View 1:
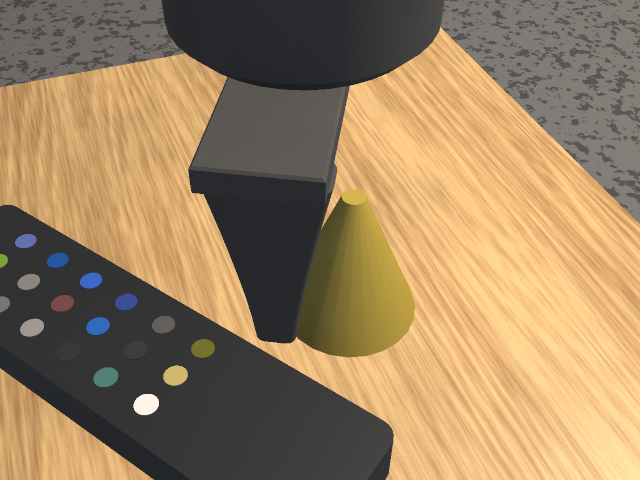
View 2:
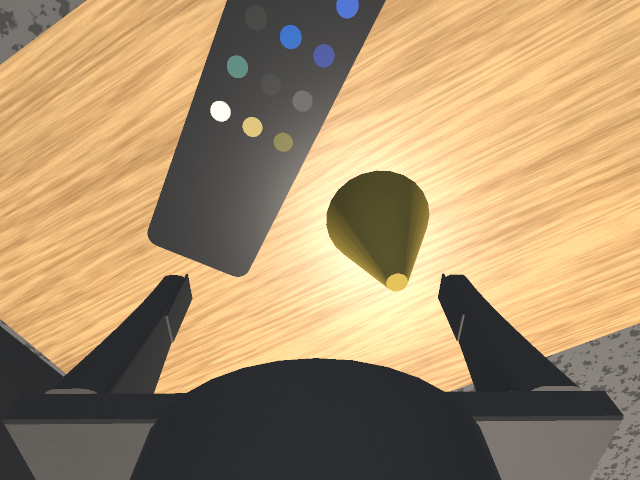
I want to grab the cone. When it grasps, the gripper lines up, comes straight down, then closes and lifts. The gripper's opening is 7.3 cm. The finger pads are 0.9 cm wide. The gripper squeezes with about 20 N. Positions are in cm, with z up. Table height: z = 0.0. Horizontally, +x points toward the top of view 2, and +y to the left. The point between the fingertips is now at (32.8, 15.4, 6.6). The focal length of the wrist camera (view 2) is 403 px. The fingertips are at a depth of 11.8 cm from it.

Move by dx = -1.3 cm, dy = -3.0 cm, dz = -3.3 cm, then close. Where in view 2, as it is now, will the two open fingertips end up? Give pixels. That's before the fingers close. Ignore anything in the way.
(298, 263) and (489, 263)

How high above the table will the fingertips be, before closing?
3.3 cm

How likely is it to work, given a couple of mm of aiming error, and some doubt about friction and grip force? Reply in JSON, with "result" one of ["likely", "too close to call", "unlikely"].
{"result": "likely"}

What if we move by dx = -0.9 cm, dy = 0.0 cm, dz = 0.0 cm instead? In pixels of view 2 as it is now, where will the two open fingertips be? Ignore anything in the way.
(195, 310) and (435, 309)

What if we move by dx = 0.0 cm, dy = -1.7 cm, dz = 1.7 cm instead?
(240, 325) and (526, 324)

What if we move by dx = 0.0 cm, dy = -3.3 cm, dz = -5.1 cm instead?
(305, 212) and (486, 212)

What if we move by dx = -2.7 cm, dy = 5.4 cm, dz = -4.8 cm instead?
(104, 273) and (275, 273)

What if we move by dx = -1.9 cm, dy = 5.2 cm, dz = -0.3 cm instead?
(40, 330) and (269, 329)

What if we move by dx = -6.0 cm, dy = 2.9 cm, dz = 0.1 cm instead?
(135, 425) and (338, 424)

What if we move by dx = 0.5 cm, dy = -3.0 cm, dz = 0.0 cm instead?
(293, 270) and (547, 269)

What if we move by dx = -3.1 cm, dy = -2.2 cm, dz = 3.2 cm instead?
(259, 455) and (539, 453)
